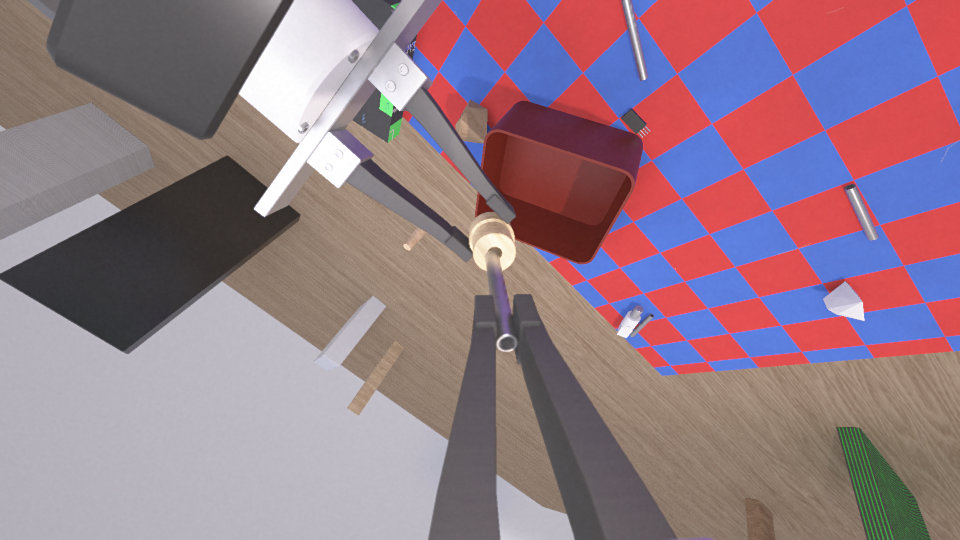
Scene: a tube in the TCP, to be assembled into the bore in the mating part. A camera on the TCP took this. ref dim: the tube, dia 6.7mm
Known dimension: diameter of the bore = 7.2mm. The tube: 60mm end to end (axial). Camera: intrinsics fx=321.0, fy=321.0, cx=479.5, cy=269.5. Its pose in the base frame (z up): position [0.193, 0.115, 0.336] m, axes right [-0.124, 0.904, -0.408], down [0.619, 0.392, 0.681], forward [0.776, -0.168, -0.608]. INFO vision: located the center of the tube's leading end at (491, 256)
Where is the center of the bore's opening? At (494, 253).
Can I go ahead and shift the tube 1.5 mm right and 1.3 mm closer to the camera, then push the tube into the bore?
Yes. It's already straight, so go ahead.

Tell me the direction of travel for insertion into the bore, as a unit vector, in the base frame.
[0.39, -0.37, -0.84]

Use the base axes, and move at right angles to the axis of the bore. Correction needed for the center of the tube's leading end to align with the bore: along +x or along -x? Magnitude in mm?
1.6 mm -x
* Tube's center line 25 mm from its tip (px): (496, 284)
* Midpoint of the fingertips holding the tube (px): (502, 314)
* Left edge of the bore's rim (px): (487, 255)
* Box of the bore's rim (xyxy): [486, 246, 502, 260]
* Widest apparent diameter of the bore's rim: 15 px
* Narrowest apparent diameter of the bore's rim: 14 px
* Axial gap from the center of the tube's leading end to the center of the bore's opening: 0.2 mm
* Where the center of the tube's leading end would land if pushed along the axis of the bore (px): (491, 256)
